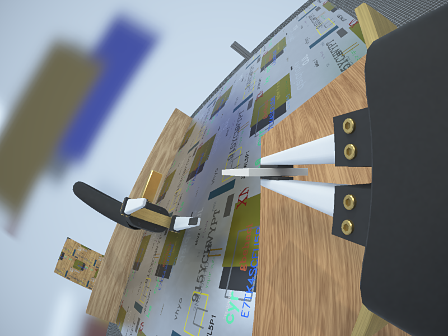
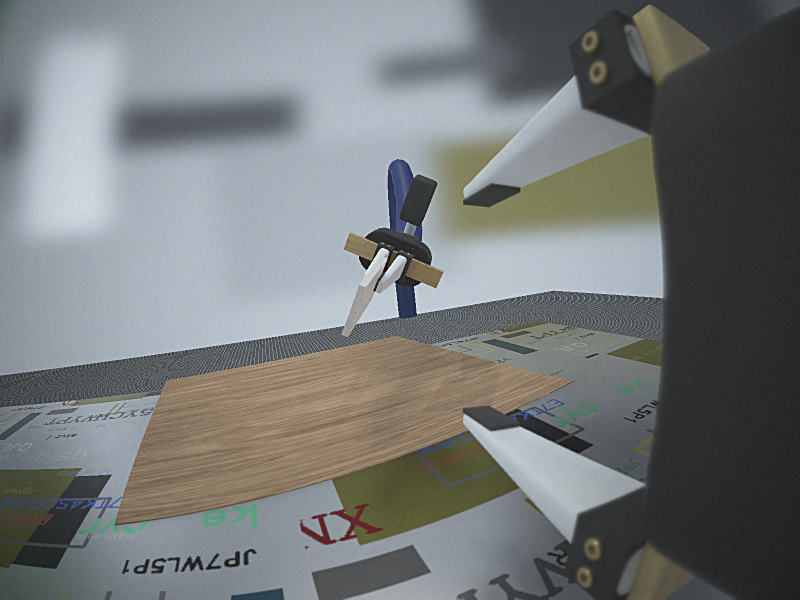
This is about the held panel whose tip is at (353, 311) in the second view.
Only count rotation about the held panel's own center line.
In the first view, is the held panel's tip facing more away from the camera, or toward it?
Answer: away
